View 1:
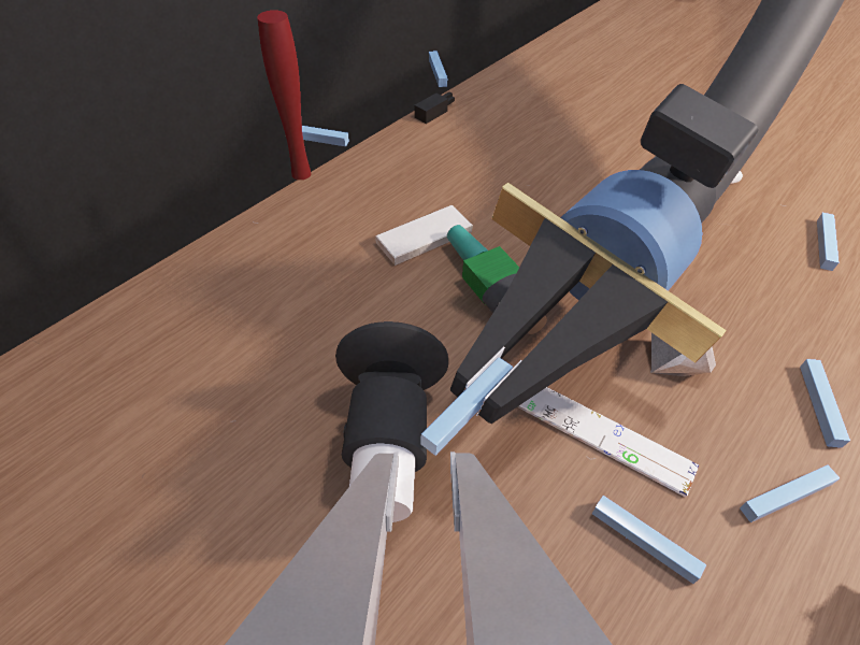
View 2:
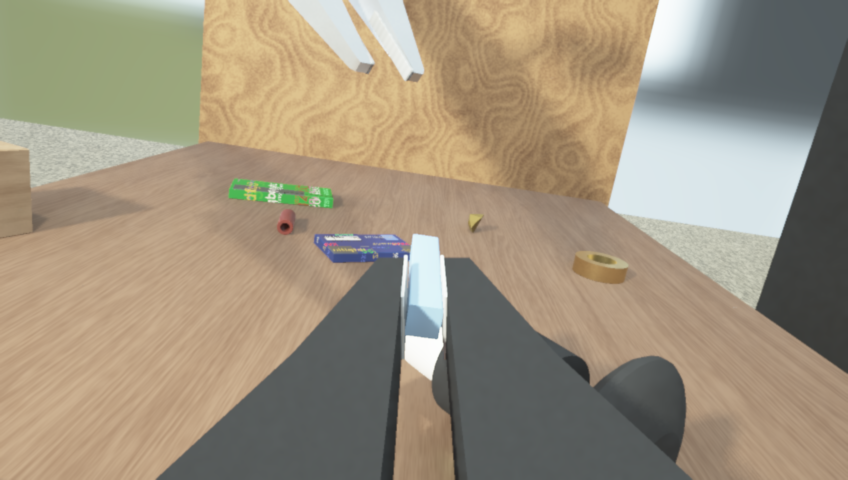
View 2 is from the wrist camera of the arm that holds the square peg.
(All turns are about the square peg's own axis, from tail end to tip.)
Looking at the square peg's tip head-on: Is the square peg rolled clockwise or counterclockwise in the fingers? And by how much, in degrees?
8.7 degrees counterclockwise
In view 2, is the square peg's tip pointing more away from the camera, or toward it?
away
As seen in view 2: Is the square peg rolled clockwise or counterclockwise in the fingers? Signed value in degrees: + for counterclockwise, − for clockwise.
-8.7
